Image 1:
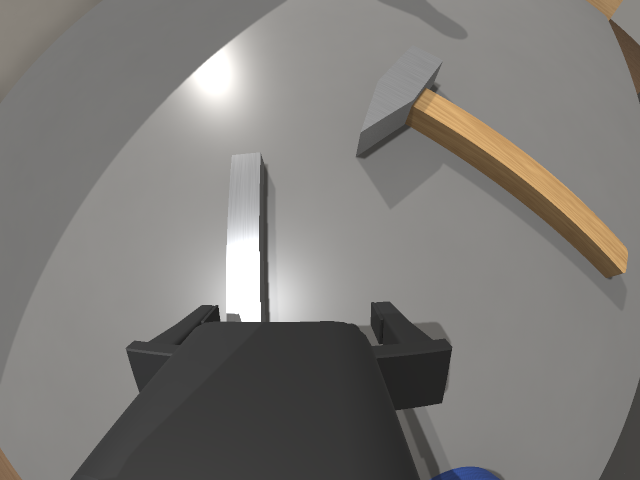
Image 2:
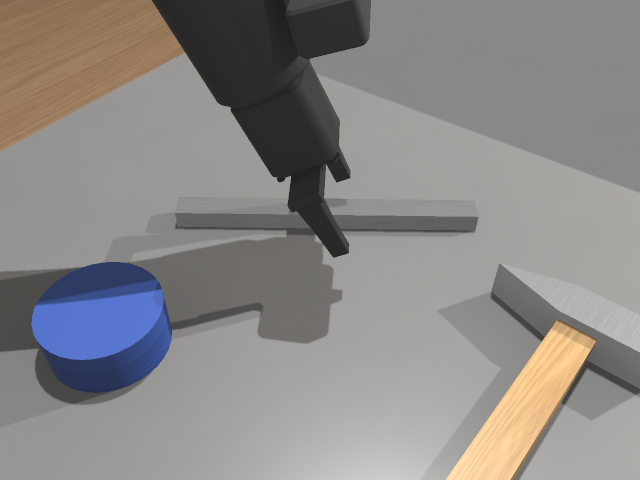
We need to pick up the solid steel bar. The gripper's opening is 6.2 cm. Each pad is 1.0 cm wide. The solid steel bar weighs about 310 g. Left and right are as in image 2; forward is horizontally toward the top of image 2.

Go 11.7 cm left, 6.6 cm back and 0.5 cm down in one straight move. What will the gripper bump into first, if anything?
The cylinder
